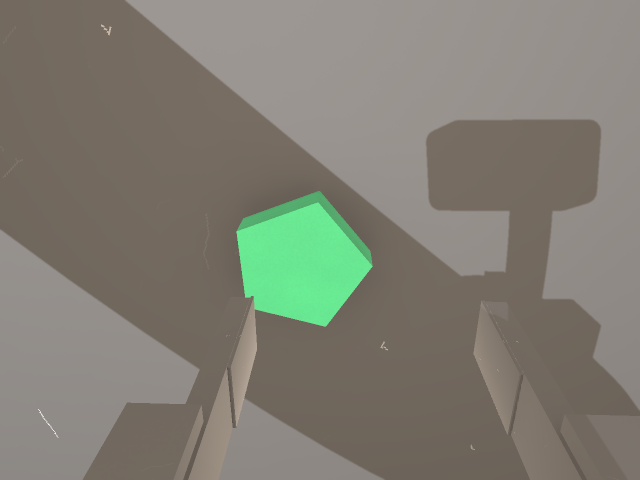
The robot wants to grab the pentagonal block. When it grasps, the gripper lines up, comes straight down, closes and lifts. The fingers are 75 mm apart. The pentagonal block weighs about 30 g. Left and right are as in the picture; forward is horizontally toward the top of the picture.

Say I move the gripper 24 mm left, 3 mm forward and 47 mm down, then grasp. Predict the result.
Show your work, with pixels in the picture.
Open fingertips: (218, 256) and (393, 259)
Their height above the table: 9 mm
Way in: clear.
The fingers overlap it by 6 mm from their tips.
Width at the pads: 55 mm
Once gripped, the pads press on it head-on.
Weight: about 30 g
Center of mass: (301, 260), 3 mm horizontally from the middle of where it's gripped
The pads can hold that.
Answer: It's held firmly, and lifts cleanly.

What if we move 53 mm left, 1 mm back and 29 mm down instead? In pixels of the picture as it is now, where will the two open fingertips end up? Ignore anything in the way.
(135, 284) and (322, 287)

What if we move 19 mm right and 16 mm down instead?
(312, 300) and (517, 304)

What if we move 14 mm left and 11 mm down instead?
(222, 306) and (430, 310)

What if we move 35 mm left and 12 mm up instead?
(142, 341) and (376, 346)

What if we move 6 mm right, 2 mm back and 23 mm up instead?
(262, 371) and (515, 377)

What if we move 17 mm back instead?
(258, 364) and (470, 369)

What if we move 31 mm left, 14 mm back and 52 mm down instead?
(207, 285) and (372, 288)

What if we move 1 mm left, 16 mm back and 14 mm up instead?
(247, 385) and (477, 391)
